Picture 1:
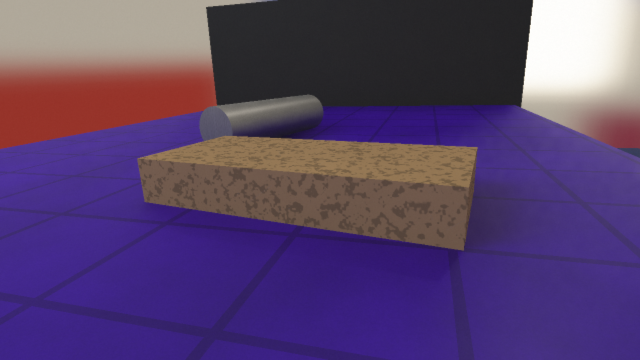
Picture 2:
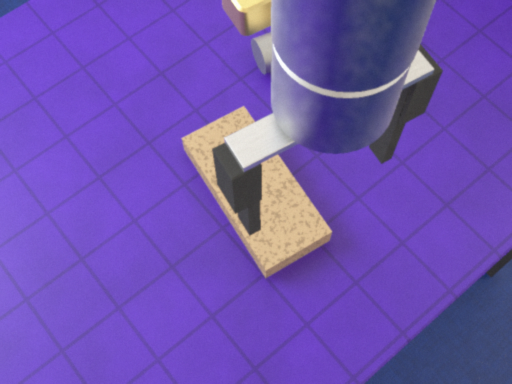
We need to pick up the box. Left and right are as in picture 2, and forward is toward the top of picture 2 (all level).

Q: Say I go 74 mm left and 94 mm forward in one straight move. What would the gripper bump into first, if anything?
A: Nothing
